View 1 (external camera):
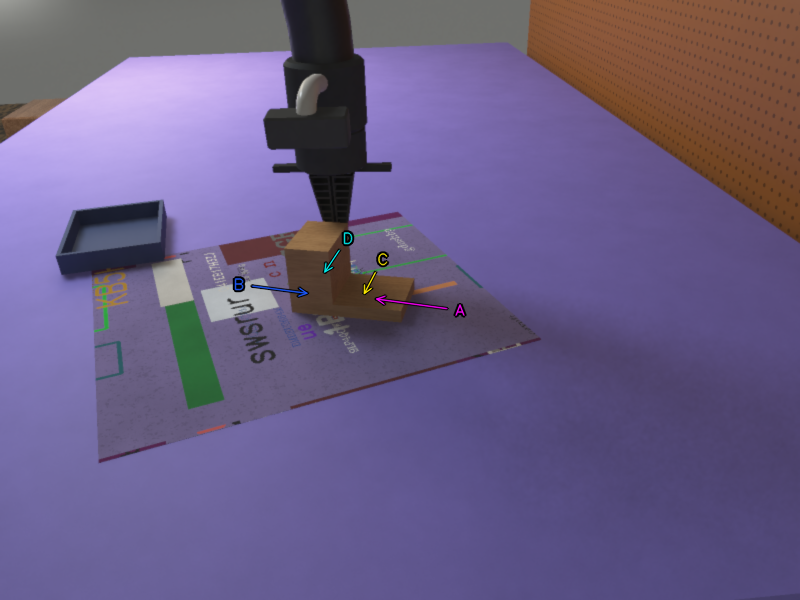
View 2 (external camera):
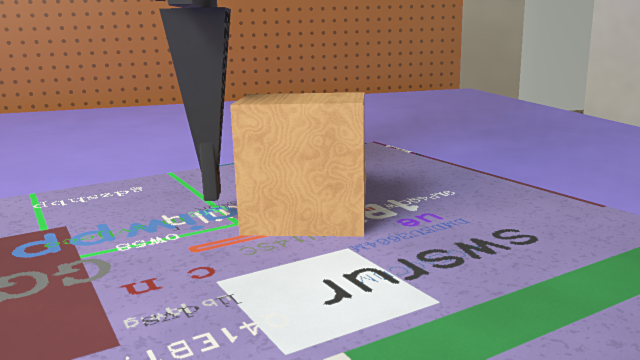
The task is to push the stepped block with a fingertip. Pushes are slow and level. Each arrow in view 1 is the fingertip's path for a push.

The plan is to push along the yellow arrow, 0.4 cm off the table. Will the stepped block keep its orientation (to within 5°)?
No

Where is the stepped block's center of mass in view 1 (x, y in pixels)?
(332, 273)
